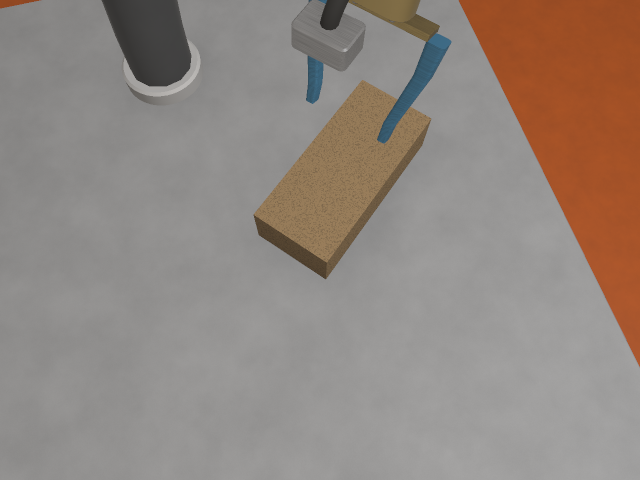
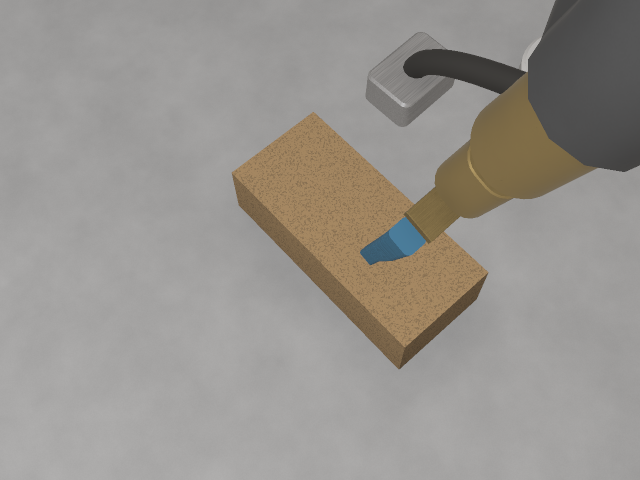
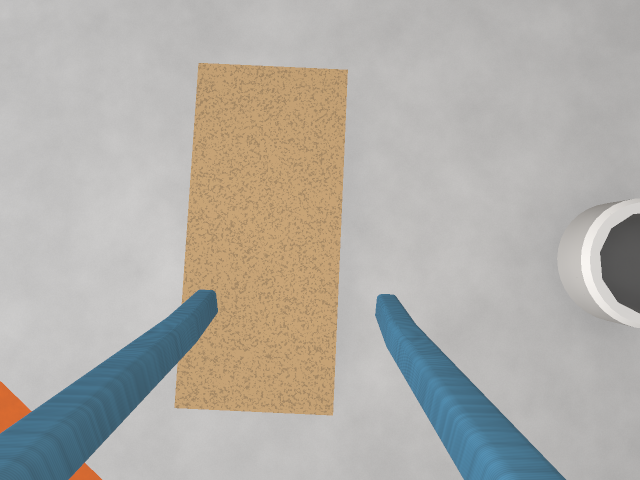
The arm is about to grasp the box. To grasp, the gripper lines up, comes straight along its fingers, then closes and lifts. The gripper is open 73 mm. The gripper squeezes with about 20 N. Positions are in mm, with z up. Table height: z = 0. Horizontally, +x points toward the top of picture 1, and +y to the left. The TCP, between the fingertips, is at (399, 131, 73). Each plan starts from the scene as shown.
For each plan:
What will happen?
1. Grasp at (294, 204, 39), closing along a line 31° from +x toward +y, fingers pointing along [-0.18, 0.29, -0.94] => It slips out as the fingers close.
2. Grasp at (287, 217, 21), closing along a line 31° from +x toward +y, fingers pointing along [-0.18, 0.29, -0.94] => It slips out as the fingers close.
